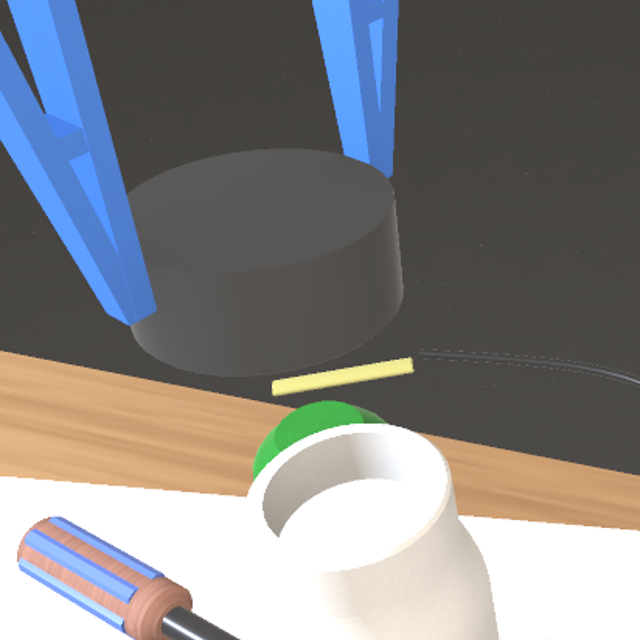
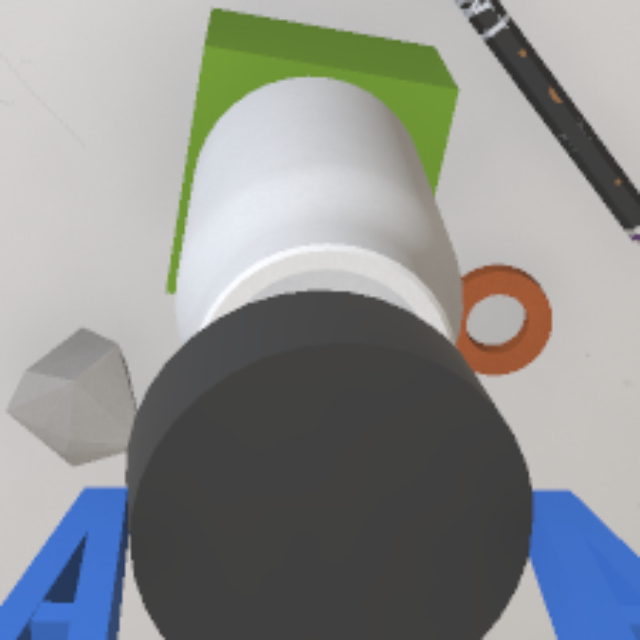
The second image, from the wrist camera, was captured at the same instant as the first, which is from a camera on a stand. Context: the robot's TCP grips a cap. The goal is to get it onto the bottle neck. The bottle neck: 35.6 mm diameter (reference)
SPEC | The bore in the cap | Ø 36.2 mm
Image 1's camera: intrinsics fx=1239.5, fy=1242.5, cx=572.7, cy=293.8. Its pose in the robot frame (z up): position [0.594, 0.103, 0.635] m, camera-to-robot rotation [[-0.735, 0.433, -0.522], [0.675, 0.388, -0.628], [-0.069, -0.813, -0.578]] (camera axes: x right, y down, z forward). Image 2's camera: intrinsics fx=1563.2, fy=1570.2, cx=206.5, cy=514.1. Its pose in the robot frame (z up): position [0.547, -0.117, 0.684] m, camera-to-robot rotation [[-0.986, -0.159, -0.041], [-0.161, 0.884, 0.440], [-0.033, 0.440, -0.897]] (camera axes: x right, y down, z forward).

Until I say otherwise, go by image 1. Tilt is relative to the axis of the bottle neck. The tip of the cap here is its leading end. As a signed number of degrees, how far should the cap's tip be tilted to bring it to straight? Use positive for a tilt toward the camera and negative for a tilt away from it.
-4°
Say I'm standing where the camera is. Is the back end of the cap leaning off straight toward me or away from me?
Away
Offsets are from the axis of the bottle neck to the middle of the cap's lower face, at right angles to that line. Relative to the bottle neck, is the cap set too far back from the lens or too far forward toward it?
Too far back from the lens, 2 mm.
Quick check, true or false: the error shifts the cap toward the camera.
False
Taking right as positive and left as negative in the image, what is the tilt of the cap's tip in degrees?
-5°
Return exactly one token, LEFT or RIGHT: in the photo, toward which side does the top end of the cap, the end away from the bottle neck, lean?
RIGHT
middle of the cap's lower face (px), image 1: (269, 302)
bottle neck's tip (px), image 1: (347, 489)
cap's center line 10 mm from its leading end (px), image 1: (260, 245)
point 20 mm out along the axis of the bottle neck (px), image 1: (326, 400)
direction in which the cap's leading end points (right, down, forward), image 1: [0.01, 0.86, 0.50]
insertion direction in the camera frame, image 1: [0.07, 0.81, 0.58]
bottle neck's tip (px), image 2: (324, 374)
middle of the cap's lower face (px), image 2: (311, 468)
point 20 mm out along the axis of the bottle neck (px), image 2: (330, 433)
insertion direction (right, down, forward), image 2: [0.03, -0.44, 0.90]
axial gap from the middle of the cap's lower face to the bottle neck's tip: 0.040 m
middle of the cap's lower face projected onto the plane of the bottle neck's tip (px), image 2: (303, 344)
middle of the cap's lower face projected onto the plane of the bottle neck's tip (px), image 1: (318, 489)
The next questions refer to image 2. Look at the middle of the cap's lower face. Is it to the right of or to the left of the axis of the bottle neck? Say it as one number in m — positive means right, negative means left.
-0.003
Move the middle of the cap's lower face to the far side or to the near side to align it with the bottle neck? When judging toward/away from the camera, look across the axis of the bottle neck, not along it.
far side
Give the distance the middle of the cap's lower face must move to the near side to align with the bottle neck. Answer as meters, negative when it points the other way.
-0.005
